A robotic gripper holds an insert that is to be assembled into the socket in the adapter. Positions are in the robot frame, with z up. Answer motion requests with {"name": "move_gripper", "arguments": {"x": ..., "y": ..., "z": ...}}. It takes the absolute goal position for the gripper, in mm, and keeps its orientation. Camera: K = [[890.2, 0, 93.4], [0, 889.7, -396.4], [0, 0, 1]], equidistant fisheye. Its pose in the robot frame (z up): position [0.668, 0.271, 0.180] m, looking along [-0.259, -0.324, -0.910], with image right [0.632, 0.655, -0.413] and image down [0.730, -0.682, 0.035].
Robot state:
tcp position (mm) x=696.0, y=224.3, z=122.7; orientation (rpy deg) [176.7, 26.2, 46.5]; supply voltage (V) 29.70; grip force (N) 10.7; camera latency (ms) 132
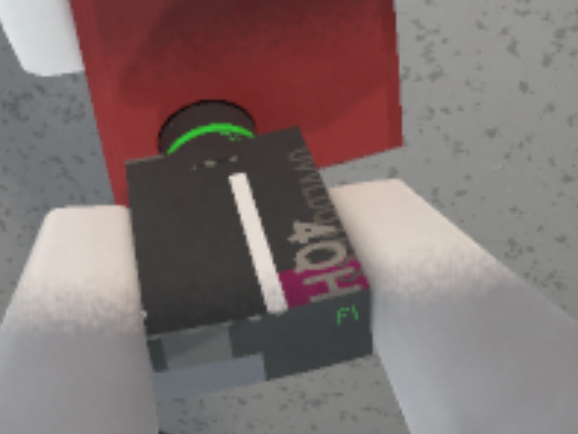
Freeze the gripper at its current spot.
{"name": "move_gripper", "arguments": {"x": 696.0, "y": 224.3, "z": 122.7}}

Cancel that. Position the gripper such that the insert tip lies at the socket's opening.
{"name": "move_gripper", "arguments": {"x": 695.9, "y": 224.2, "z": 122.6}}
